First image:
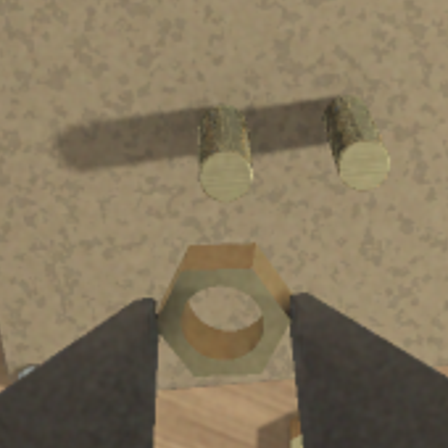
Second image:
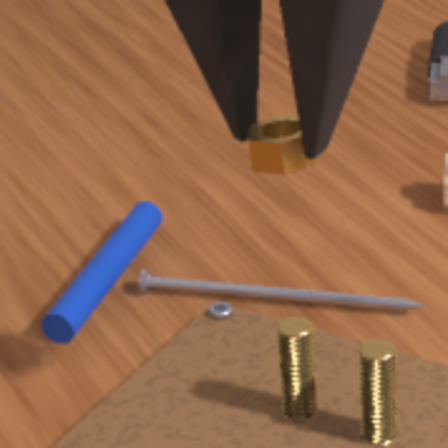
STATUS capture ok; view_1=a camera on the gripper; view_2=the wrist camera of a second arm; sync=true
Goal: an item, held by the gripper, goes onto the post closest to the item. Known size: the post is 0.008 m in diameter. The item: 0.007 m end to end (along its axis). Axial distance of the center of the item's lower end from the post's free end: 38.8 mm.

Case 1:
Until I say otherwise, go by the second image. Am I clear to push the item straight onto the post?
Not yet. Tilt the item's rear end 5 degrees right and 3 degrees toward the camera, pivoting on its leading end. Then guide it straight on.
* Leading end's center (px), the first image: (227, 295)
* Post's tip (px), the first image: (225, 177)
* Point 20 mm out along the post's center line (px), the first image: (228, 232)
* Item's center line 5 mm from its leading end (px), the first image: (223, 316)
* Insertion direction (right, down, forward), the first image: [-0.07, -0.48, 0.87]
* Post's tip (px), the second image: (295, 325)
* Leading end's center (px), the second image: (285, 161)
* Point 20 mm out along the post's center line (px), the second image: (290, 244)
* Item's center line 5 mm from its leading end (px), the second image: (281, 137)
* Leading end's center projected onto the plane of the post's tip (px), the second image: (294, 324)
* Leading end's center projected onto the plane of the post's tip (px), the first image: (223, 175)
